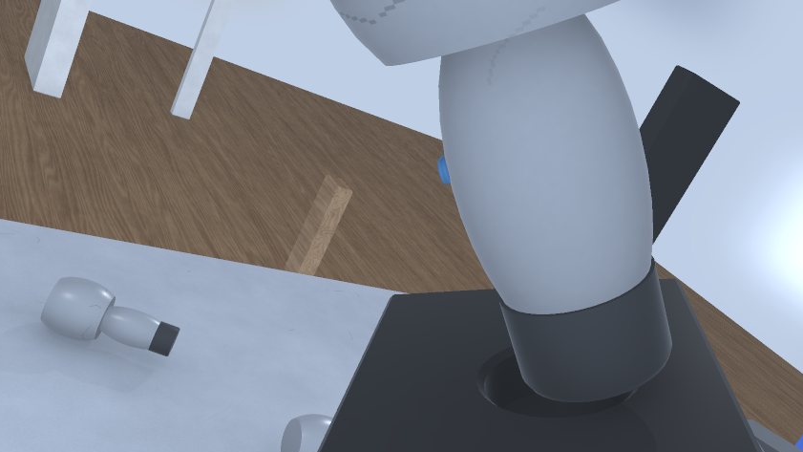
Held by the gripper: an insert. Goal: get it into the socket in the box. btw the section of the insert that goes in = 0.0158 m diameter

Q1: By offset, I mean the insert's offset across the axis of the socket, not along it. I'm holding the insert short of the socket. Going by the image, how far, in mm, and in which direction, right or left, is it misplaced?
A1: 4.0 mm, right
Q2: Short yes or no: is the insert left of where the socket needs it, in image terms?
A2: No
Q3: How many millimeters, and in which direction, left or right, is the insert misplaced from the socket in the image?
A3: 4.0 mm, right
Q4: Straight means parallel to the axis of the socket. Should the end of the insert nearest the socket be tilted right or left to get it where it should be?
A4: left
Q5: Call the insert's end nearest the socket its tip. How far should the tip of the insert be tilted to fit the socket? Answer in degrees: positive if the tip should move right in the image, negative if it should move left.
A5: -10.7°
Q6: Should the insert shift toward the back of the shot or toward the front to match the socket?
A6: Toward the back
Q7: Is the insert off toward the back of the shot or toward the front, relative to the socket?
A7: Toward the front
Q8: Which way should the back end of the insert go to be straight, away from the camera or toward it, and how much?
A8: Away from the camera, 2.2 degrees.
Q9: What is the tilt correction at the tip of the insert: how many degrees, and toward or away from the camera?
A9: 2.2° toward the camera
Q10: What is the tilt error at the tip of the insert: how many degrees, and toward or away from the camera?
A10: 2.2° away from the camera
